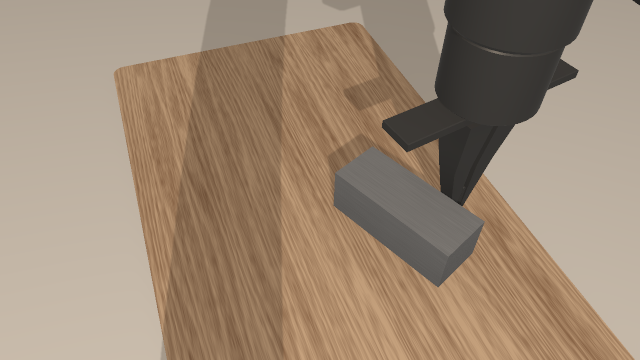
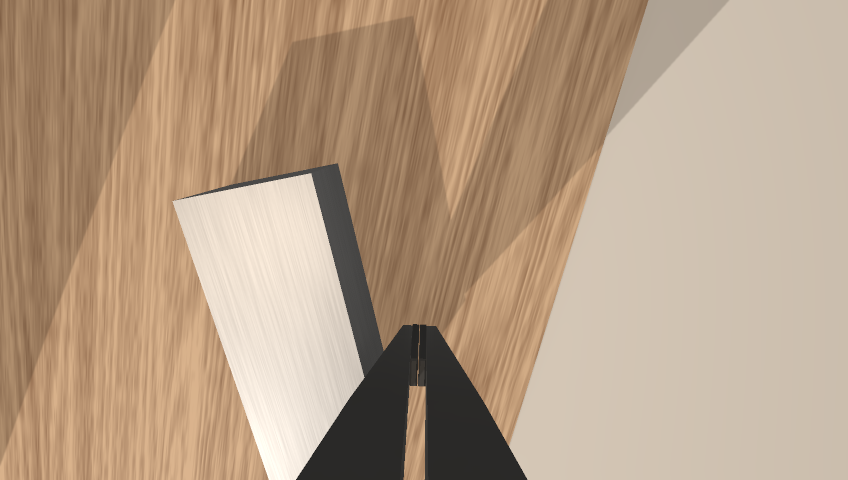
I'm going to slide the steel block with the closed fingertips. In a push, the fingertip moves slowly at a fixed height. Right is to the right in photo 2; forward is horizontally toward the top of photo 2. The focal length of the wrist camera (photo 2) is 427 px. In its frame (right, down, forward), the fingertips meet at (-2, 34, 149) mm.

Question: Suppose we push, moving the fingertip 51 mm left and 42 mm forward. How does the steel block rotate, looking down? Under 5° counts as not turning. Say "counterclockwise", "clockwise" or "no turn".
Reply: counterclockwise

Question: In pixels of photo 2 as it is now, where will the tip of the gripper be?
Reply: (262, 217)

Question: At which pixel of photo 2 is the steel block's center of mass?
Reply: (305, 320)

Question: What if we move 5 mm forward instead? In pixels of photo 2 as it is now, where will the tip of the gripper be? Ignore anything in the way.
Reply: (419, 321)
